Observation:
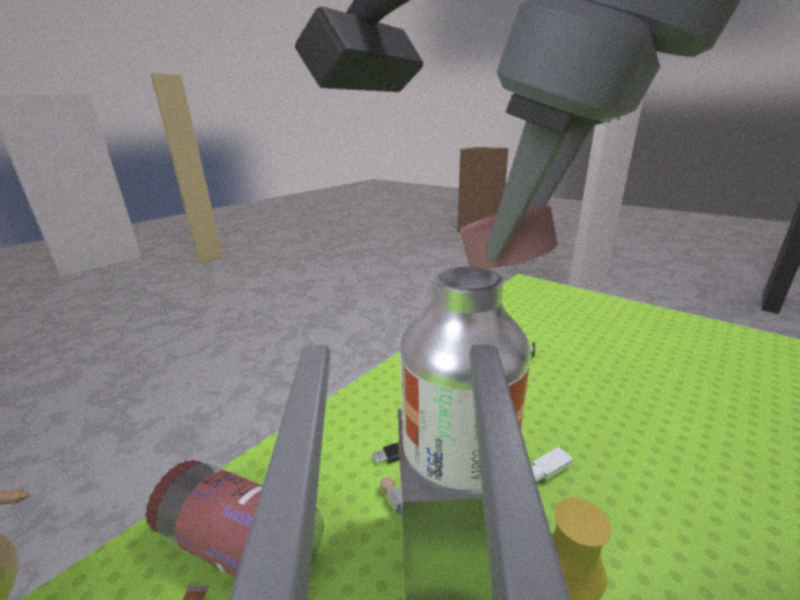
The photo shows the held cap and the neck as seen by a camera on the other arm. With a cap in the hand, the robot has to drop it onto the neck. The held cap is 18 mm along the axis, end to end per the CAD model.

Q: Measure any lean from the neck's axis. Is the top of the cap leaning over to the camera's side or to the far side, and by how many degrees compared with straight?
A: To the far side, 5 degrees.
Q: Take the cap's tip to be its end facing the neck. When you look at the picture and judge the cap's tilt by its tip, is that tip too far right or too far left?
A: The tip is too far right.
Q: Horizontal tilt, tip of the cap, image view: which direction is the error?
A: Right
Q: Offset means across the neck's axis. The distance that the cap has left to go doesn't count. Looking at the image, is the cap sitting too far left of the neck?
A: No
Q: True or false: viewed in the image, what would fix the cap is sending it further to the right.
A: False
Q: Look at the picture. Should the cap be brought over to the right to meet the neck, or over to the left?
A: left
